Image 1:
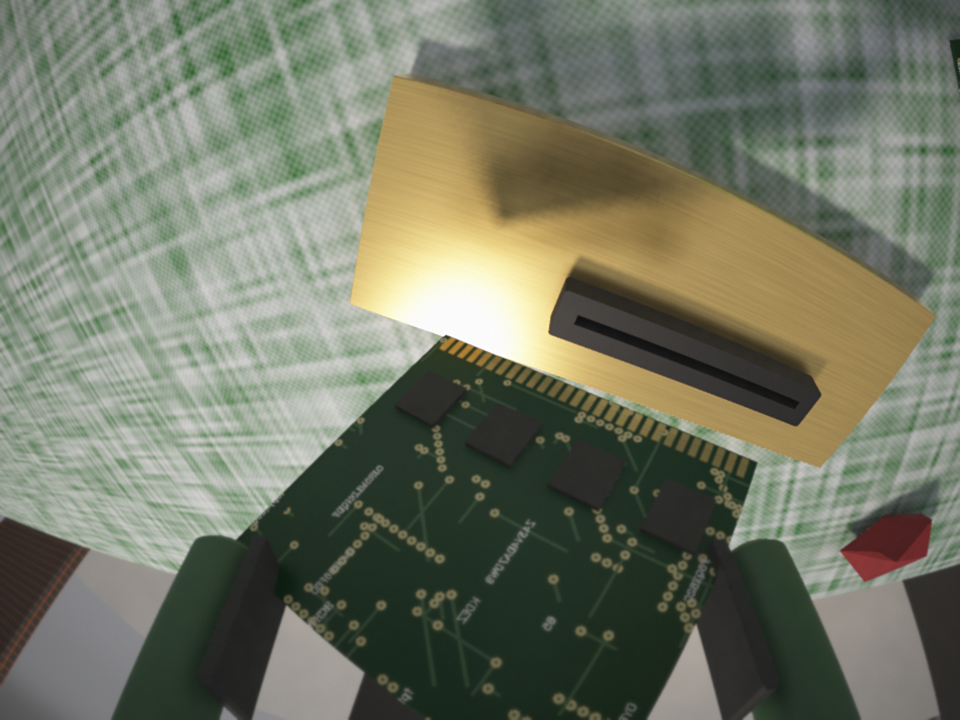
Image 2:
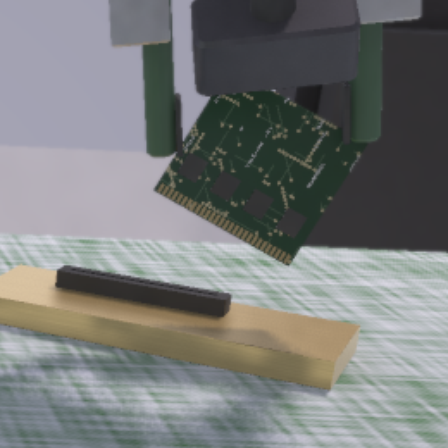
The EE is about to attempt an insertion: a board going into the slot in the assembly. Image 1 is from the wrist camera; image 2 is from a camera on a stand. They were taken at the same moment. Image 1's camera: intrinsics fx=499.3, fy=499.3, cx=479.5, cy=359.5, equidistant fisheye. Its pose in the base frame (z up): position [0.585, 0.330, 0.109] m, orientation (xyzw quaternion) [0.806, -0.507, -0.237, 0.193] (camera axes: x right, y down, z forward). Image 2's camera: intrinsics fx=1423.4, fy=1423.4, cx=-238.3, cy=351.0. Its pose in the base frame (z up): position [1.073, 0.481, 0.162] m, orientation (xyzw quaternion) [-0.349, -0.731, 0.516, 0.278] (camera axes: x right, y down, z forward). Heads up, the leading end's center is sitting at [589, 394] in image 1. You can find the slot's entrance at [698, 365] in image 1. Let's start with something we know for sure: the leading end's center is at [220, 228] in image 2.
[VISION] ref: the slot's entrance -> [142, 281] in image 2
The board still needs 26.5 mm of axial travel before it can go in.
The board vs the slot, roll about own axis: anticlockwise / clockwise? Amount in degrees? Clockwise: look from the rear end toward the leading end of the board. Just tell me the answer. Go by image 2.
16.7° anticlockwise
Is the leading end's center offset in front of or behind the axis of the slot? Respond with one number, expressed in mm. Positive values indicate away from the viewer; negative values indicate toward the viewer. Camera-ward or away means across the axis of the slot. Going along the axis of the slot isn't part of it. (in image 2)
-8
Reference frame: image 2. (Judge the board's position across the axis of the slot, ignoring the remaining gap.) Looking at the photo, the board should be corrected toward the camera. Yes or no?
No
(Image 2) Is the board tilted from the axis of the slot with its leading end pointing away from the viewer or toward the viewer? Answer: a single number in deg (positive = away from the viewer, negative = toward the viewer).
-13.0
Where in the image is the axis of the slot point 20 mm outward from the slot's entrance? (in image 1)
[715, 425]
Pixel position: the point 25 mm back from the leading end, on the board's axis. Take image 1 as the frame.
[504, 513]
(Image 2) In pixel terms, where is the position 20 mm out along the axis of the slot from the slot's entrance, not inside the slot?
[149, 232]
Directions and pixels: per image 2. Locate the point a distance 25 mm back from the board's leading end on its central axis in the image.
[256, 170]
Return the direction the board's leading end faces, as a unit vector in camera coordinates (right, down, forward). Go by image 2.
[-0.48, 0.85, 0.20]
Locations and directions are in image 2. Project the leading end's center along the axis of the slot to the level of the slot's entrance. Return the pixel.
[210, 295]
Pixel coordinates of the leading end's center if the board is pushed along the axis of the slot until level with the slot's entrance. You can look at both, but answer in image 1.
[589, 316]
